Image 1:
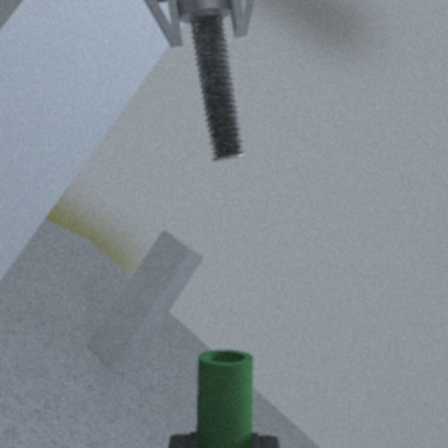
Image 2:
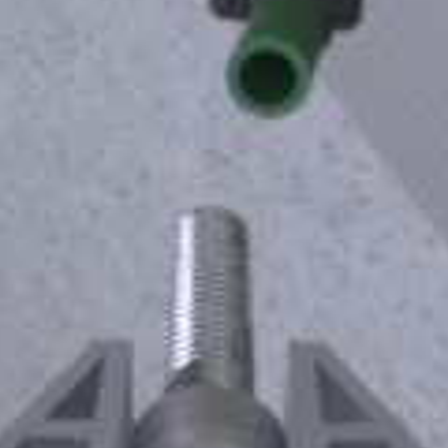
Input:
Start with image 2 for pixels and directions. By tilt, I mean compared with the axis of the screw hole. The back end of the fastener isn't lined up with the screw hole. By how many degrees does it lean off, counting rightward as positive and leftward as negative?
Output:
+10°
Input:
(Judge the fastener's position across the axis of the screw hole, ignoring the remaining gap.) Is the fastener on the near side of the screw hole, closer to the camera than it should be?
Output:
No
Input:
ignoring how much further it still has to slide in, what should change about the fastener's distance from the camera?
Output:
make it closer
